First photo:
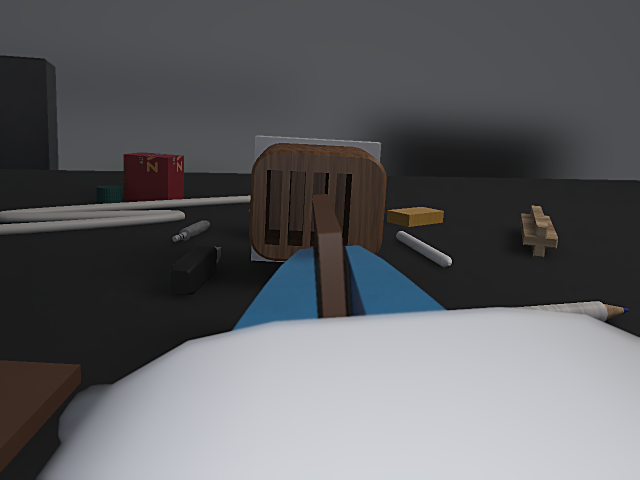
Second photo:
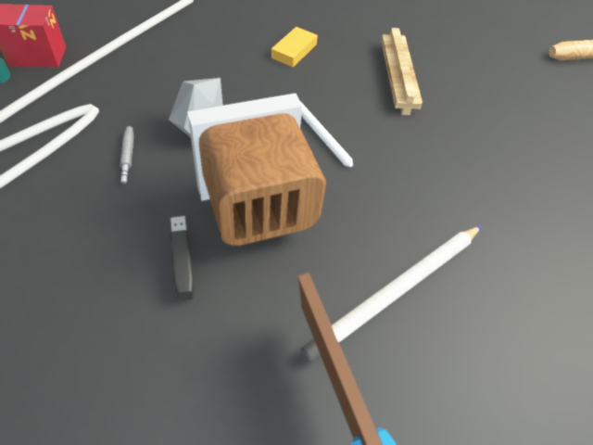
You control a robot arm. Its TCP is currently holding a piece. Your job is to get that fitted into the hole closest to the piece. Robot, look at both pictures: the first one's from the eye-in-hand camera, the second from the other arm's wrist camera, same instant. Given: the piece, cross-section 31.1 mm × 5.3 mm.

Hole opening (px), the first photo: (319,210)
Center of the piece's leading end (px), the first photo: (322,238)
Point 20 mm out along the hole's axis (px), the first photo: (320,218)
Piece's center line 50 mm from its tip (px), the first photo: (327,268)
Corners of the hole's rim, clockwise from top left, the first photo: (313,172), (329,173), (324,247), (309,246)
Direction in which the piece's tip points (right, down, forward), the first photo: [-0.03, -0.17, 0.99]
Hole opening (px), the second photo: (275,213)
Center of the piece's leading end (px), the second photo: (304,290)
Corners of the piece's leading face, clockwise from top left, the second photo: (298,275), (308,272), (311,304), (301,307)
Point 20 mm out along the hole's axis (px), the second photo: (286,242)
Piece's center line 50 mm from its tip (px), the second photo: (344,386)
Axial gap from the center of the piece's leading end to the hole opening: 48.1 mm
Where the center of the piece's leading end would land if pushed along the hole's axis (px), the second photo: (275,215)
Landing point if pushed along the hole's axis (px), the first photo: (319,214)
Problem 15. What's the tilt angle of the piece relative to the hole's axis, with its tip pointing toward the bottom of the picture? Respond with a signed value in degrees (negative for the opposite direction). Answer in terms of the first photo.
+2.3
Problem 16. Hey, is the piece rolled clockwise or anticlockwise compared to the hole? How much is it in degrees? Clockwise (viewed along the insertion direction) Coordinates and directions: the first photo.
Anticlockwise, 6.6°
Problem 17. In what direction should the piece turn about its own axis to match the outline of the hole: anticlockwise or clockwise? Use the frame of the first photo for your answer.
Clockwise
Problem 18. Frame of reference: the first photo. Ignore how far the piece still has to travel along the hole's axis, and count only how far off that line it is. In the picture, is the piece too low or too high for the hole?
It's too low in the picture.
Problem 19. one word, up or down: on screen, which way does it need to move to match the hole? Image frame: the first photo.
up
